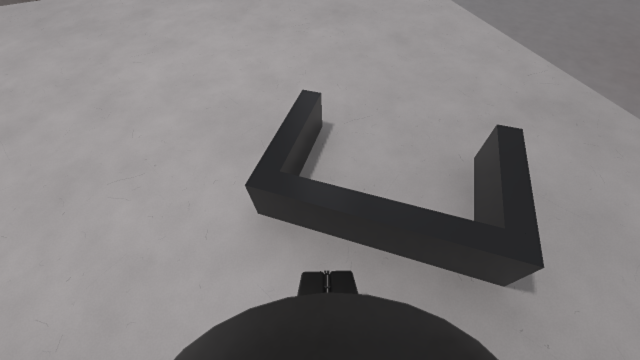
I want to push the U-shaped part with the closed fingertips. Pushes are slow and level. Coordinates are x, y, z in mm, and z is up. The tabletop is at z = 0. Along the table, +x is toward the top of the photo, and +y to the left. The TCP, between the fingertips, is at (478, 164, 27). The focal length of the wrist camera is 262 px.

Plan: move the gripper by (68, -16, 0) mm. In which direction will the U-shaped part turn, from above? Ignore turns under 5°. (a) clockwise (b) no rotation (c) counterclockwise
a

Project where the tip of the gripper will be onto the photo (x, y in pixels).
(350, 170)

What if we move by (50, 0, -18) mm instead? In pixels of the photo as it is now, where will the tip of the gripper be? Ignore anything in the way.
(326, 210)

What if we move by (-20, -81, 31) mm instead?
(572, 318)

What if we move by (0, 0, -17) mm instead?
(327, 292)

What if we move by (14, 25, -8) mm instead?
(280, 260)

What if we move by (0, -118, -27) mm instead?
(541, 294)
